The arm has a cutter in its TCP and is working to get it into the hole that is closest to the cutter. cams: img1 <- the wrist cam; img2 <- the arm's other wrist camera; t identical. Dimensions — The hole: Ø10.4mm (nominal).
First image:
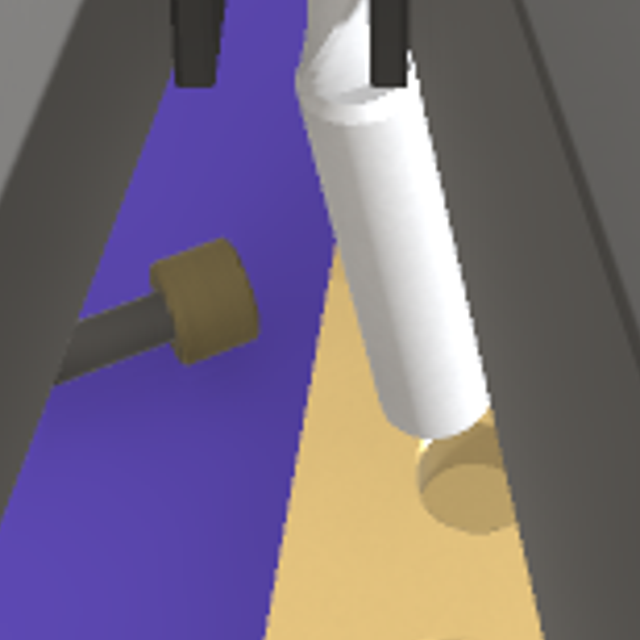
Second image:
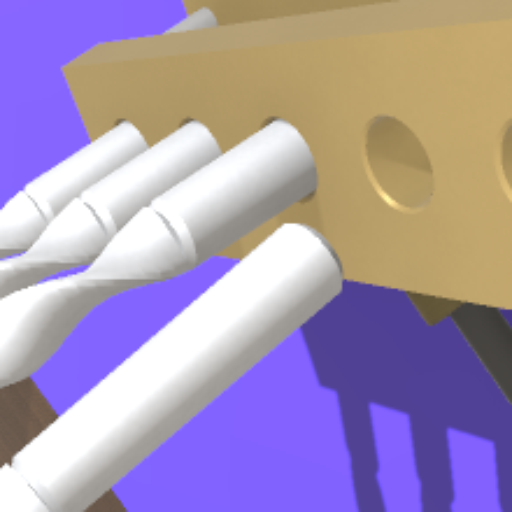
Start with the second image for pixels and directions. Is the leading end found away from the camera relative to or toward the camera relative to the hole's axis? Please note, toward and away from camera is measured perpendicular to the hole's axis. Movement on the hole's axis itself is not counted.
Away

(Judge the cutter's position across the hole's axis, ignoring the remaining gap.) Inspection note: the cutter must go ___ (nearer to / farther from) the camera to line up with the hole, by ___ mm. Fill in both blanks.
Nearer to, 1 mm

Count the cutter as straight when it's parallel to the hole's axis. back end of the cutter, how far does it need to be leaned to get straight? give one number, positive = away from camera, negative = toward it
-4°

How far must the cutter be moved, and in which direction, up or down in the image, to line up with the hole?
3 mm up

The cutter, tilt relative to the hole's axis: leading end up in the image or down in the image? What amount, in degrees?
Up, 8°
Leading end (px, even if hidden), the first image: (437, 394)
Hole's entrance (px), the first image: (477, 473)
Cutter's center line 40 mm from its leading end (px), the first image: (359, 64)
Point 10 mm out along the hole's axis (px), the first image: (479, 408)
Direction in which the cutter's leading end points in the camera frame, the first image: [0.16, 0.75, 0.64]
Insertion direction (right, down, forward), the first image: [0.01, 0.74, 0.67]
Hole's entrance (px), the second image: (395, 165)
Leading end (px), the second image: (317, 253)
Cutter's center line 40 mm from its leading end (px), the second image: (34, 496)
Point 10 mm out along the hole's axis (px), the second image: (318, 216)
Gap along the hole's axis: 11 mm
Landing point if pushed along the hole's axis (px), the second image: (405, 196)
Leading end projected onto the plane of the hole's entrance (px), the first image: (436, 469)
